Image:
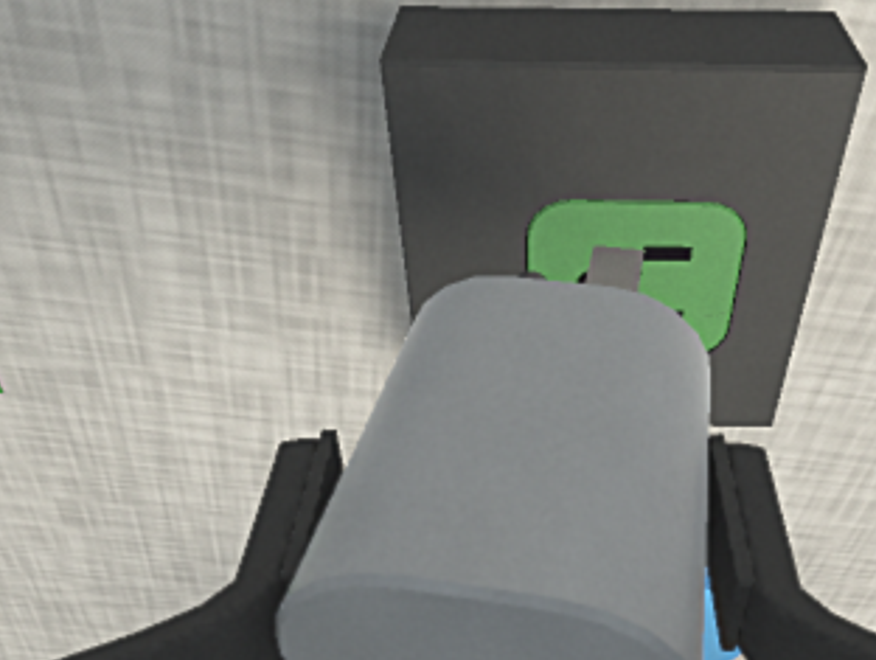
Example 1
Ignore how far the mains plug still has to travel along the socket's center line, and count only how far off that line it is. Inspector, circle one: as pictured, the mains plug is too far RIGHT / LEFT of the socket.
Left
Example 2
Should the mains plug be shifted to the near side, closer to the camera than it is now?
No
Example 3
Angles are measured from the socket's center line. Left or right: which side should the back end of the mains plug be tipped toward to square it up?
Right
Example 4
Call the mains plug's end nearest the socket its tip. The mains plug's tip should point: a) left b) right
a
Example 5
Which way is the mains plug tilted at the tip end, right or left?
Right
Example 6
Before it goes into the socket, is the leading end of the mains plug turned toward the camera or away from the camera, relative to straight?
away
